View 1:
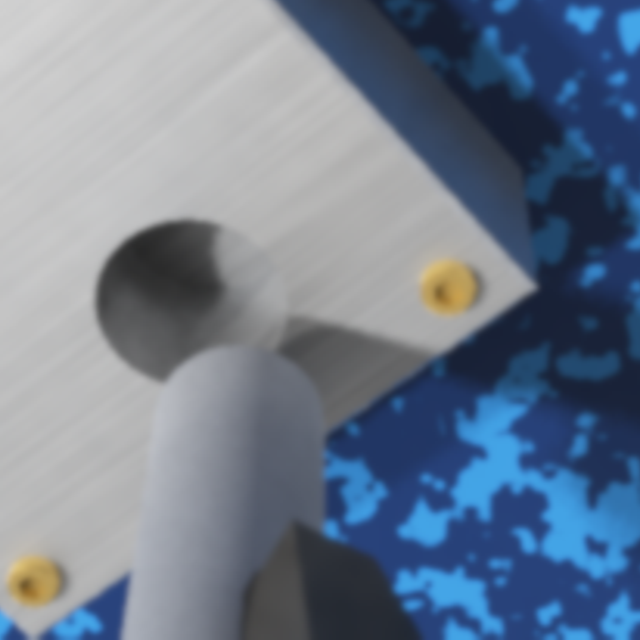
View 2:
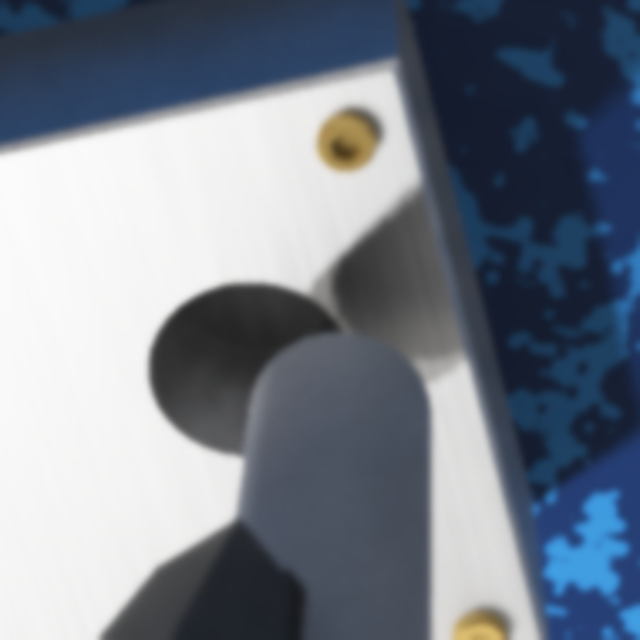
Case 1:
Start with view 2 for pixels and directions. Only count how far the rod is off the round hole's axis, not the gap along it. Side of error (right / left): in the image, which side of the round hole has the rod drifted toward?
Right
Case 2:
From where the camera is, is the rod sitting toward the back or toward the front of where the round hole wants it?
front
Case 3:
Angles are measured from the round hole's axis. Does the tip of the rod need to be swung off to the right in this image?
No.
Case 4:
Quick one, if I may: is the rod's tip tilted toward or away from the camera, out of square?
Away
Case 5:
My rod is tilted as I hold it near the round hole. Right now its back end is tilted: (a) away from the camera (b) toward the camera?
b
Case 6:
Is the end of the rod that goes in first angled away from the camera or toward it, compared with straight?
away
